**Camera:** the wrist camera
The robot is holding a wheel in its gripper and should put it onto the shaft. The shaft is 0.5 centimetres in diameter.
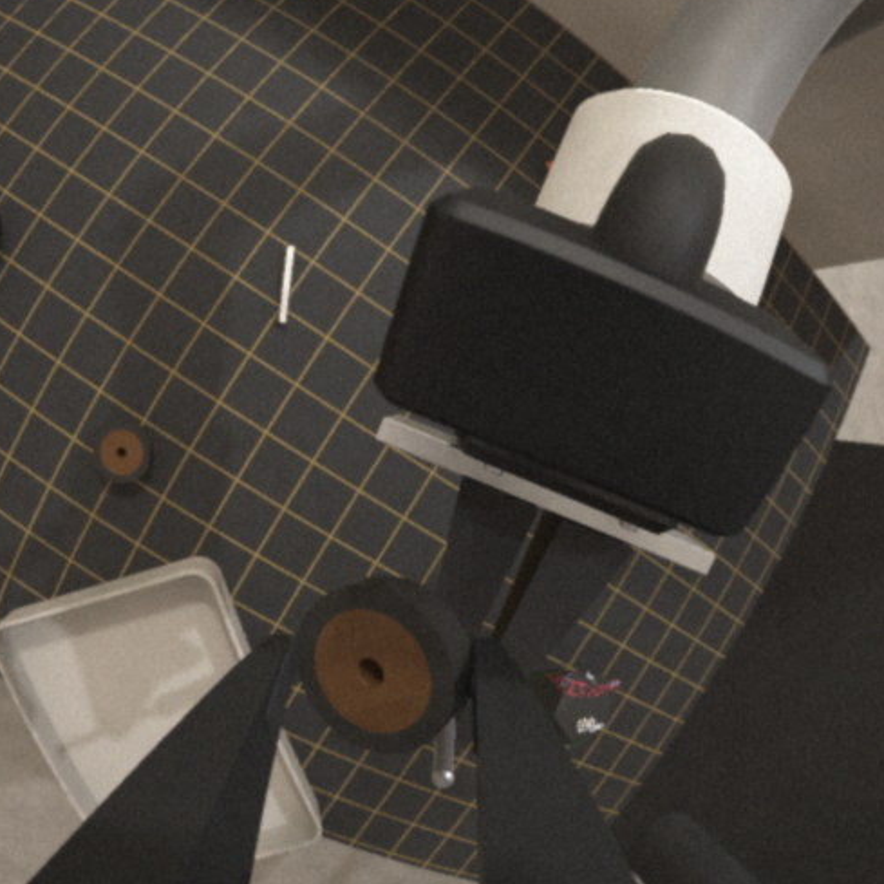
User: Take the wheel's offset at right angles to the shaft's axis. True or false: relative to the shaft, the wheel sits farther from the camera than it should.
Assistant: False
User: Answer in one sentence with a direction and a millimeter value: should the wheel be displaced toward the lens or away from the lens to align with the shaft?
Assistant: It should be displaced 34 mm away from the lens.
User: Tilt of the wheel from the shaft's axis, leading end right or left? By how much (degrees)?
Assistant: Right, 21 deg
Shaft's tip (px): [442, 781]
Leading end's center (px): [395, 656]
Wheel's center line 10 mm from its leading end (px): [370, 672]
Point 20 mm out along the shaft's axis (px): [440, 831]
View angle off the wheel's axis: 34 deg
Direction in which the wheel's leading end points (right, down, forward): [0.37, -0.03, 0.93]
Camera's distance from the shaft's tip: 14.5 cm
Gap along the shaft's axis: 10 mm
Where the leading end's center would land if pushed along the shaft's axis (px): [400, 639]
